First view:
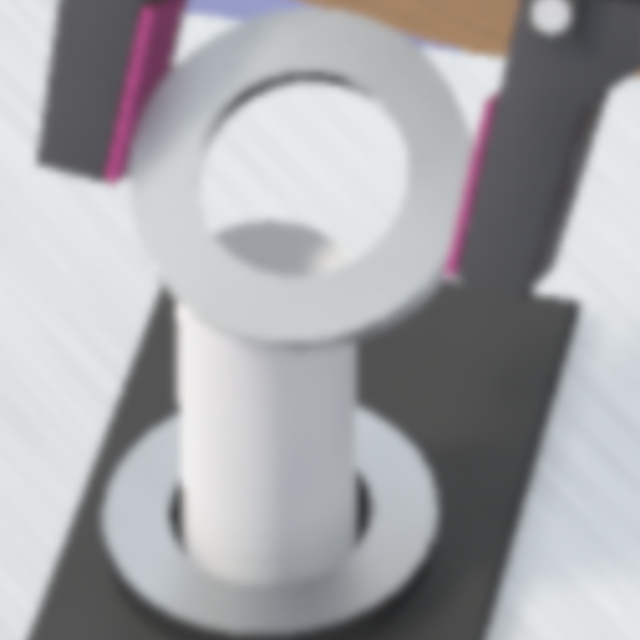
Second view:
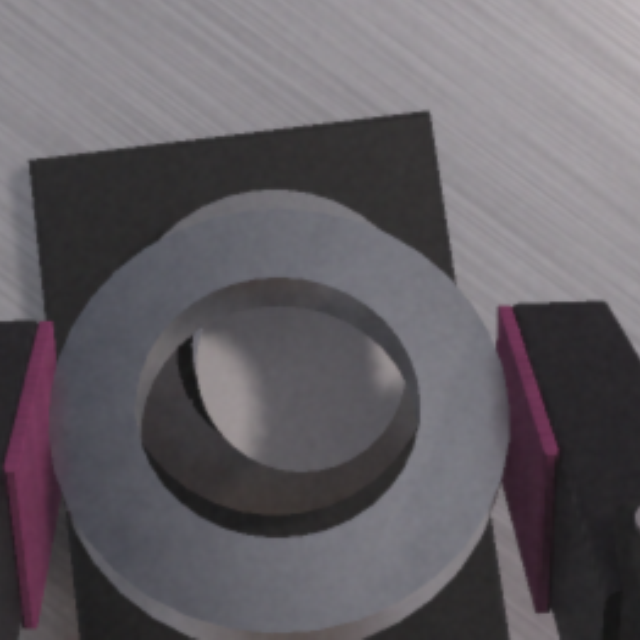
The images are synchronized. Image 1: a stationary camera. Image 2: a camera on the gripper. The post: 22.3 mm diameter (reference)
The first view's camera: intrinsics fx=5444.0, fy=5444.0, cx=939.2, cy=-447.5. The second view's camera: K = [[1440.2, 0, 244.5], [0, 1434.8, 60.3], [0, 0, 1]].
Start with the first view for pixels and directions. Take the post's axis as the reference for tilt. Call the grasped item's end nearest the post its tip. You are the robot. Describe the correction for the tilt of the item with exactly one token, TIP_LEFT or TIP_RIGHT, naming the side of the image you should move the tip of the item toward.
TIP_LEFT
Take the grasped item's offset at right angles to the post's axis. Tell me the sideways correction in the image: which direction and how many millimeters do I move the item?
Left, 5.1 mm
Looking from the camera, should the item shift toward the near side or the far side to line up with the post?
Near side
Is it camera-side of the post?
No.
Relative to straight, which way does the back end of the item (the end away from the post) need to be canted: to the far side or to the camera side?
Far side
